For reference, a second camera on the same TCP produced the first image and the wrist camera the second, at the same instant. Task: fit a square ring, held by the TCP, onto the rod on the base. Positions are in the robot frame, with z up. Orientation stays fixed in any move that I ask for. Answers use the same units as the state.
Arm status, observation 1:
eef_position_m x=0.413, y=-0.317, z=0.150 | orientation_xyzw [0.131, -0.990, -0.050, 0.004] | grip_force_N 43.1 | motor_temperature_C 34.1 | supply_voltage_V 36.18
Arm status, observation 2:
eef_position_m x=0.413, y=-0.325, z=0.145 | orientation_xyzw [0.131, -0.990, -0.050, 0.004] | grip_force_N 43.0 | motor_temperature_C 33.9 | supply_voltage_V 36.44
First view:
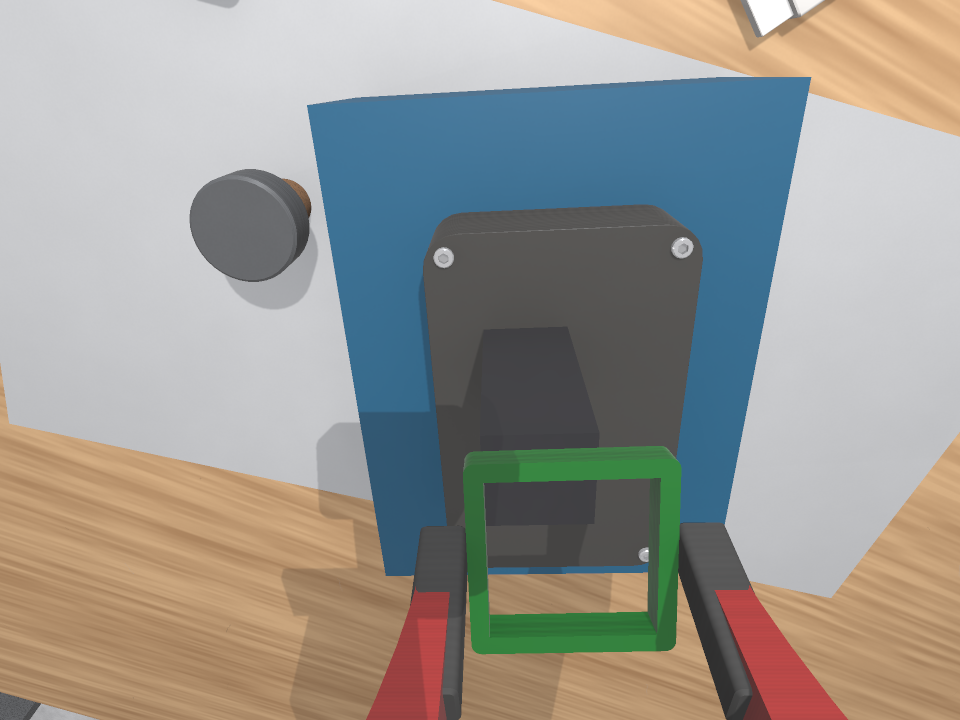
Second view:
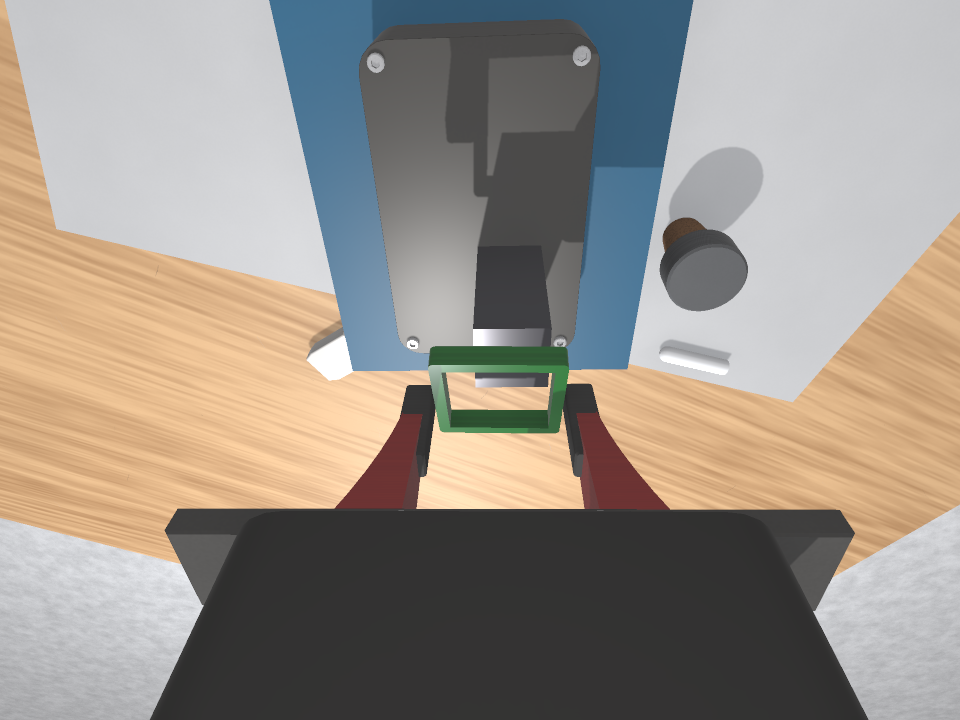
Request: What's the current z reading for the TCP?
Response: 0.145 m
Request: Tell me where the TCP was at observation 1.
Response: x=0.413, y=-0.317, z=0.150
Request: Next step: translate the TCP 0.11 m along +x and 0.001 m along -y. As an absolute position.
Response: x=0.523, y=-0.326, z=0.145
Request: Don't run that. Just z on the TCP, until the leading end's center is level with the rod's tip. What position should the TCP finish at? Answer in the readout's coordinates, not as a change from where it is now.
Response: x=0.413, y=-0.325, z=0.132
